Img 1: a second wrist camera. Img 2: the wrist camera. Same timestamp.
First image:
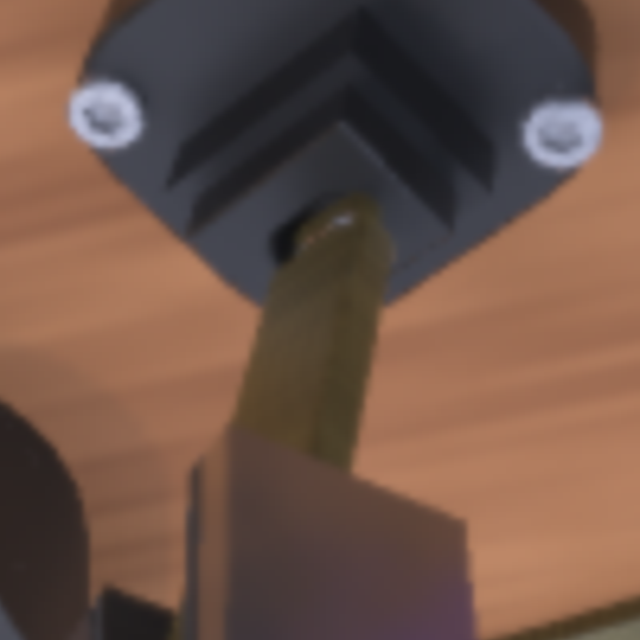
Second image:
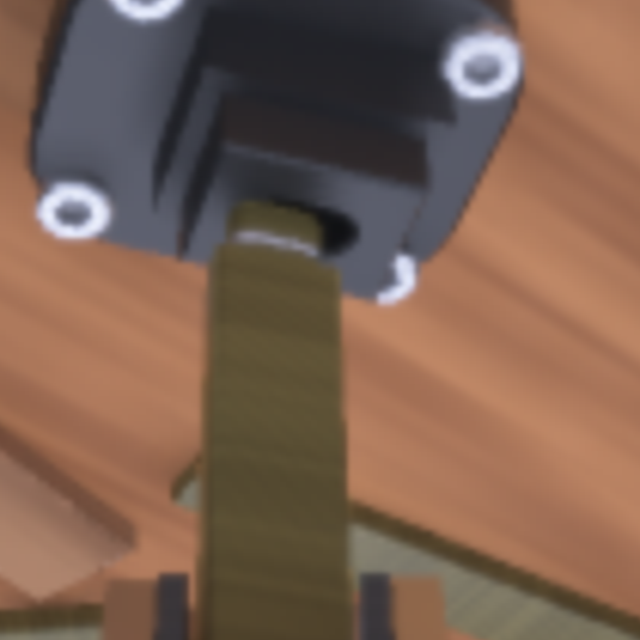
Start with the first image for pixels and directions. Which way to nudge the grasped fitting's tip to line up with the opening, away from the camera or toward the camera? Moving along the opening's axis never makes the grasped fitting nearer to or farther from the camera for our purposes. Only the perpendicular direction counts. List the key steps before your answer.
The first image: leading end at (341, 224), opening at (317, 237)
The second image: leading end at (273, 222), opening at (301, 228)
Let g be the gap along the axis, d the offset away from the first image's camera, and s the offset to the right in the first image
s ≈ 1.7 mm
In the first image it looks -1.5 mm out along the axis: 0.55 g + 0.83 d - 0.01 s = -1.5
In the second image it looks -0.6 mm out along the axis: 0.69 g - 0.24 d - 0.69 s = -0.6
Solving: g = 0.2 mm, d = -1.9 mm
Final answer: away
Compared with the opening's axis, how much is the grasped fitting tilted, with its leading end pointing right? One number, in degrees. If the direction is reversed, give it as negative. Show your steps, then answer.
Leading end at (341, 224)
20 mm back along its center line: (307, 366)
If it were straight, that would be at (312, 370)
The difference has a component of 5.4 px left
At about 13.63 px/mm, that's 5.4 / 13.63 = 0.4 mm
Its tail end leans asin(0.4 / 20) = 1° that way, so its leading end points right
Final answer: +1
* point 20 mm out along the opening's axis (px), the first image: (286, 384)
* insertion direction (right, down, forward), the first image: [0.14, -0.52, 0.84]
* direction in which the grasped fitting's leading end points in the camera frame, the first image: [0.16, -0.51, 0.85]
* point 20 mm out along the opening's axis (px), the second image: (305, 409)
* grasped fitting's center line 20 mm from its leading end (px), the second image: (273, 407)
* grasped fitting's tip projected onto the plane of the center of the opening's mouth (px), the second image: (273, 220)
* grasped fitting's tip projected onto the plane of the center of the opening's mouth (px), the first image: (341, 223)
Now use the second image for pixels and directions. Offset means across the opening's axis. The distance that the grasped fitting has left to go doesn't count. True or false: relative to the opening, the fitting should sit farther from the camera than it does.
True
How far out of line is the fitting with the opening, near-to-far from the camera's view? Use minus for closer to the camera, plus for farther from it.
-0.9 mm
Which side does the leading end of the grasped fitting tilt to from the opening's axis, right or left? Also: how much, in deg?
0 deg
